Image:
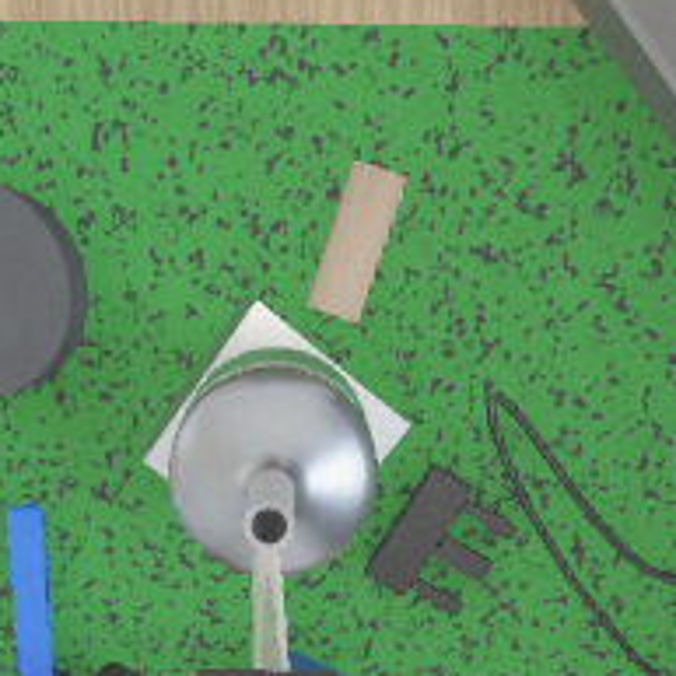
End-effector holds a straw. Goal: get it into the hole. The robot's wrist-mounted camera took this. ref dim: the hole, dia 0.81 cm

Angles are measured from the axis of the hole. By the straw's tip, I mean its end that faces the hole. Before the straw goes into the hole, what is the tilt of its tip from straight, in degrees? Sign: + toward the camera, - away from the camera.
-4°
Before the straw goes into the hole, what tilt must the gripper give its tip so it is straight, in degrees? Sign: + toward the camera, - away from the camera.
+4°
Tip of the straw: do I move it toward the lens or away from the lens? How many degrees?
Toward the lens, 4°
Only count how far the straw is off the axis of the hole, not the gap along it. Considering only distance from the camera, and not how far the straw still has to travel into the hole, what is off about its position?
It is too far from the camera
